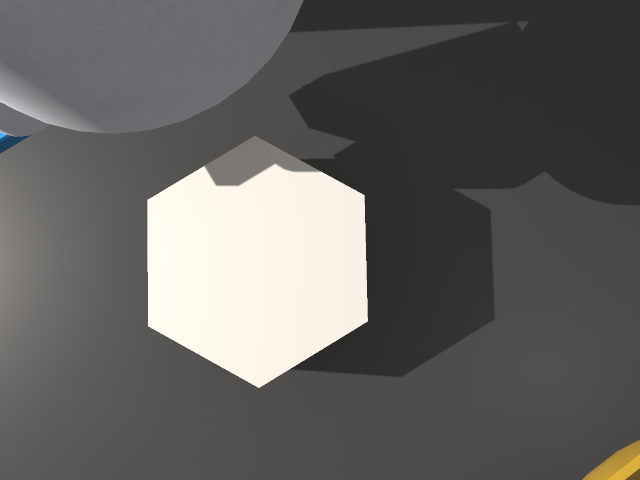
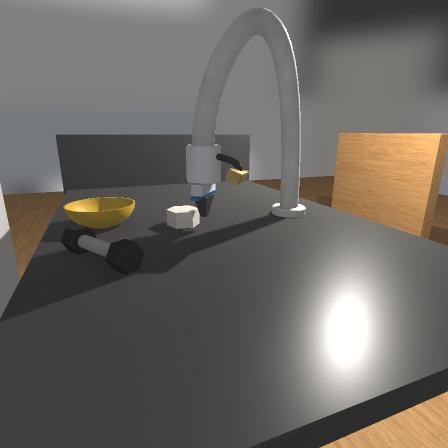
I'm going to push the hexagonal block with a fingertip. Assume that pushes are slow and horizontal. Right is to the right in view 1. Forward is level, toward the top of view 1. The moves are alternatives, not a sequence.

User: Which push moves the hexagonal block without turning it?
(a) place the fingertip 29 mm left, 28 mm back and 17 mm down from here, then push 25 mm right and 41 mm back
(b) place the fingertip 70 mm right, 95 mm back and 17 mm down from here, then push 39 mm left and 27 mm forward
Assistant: (b)

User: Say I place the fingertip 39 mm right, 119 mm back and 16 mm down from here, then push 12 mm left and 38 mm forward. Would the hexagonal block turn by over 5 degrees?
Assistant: No.

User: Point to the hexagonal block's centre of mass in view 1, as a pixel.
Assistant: [262, 261]

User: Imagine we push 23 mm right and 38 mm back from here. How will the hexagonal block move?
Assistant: It slides, and turns clockwise by about 5° (seen from above).

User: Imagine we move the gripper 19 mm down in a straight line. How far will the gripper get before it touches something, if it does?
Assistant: All the way

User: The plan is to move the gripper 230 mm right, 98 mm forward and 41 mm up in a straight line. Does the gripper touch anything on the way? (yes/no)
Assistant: no

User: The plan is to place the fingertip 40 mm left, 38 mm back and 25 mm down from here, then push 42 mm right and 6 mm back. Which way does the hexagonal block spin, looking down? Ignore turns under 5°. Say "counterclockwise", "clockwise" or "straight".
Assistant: clockwise

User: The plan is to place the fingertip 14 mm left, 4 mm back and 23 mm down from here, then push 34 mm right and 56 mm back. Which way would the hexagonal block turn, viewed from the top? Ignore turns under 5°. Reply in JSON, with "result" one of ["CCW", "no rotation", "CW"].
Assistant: {"result": "no rotation"}

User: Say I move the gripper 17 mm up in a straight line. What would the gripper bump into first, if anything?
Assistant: Nothing

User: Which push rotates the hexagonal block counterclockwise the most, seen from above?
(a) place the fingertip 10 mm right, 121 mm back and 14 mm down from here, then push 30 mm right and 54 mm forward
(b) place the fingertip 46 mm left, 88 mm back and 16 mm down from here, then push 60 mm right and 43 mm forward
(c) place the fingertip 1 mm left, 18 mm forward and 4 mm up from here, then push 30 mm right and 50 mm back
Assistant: (a)
